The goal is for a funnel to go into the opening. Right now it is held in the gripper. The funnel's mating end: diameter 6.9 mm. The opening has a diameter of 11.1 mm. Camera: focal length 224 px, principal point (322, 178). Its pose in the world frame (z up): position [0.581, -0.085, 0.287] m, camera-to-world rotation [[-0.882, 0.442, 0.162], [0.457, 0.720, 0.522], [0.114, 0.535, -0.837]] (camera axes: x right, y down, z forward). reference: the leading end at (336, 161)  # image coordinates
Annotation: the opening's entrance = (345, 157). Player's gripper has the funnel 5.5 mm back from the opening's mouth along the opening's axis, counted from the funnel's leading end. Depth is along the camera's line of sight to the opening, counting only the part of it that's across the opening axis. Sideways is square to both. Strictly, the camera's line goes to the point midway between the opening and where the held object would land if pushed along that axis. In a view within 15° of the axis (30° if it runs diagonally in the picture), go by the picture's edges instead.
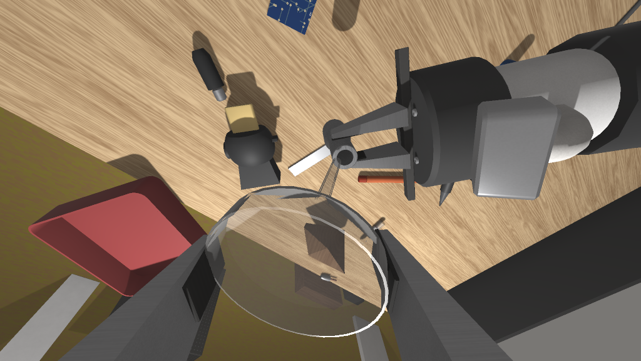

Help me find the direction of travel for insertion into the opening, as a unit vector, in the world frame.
[0.00, 0.14, -0.99]
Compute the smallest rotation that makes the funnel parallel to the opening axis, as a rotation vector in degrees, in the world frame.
[-3, -15, -2]
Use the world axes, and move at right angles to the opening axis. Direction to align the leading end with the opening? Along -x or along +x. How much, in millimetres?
5.5 mm -x
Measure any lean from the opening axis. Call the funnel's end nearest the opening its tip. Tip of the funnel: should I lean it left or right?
Left.
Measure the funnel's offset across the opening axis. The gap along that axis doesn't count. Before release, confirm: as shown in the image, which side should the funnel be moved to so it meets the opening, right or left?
Right
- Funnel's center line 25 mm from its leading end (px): (329, 180)
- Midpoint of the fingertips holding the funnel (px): (298, 246)
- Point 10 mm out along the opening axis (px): (347, 163)
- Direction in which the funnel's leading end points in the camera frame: [0.21, -0.48, 0.85]
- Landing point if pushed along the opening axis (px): (336, 158)
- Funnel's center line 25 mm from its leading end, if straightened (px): (341, 178)
